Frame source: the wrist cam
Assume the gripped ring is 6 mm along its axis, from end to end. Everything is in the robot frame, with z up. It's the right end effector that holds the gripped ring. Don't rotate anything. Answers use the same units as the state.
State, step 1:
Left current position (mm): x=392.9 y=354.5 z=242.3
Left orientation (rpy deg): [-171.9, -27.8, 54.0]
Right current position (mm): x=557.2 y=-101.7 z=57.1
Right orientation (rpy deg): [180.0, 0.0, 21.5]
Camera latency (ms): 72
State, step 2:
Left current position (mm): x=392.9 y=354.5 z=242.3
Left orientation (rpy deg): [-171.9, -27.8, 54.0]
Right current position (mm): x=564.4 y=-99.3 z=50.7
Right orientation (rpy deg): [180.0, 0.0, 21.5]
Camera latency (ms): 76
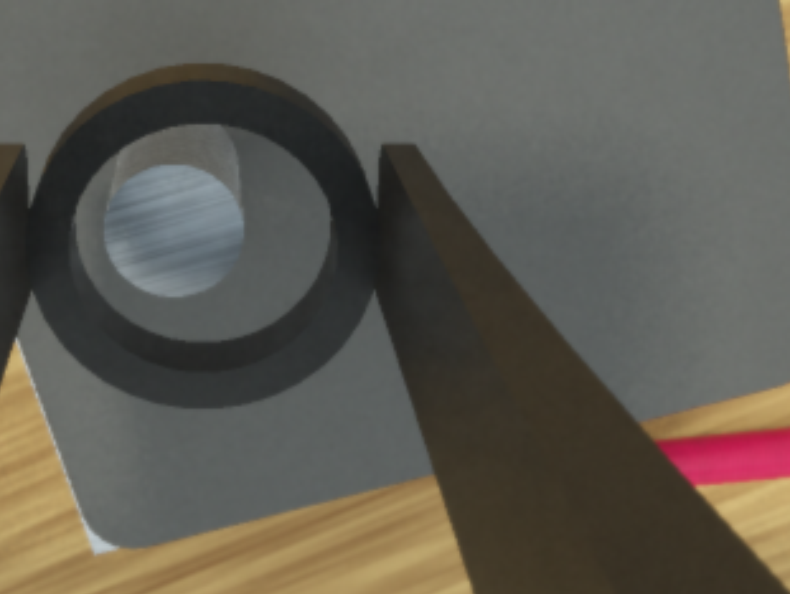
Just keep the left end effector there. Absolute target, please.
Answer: x=392.9 y=354.5 z=242.3
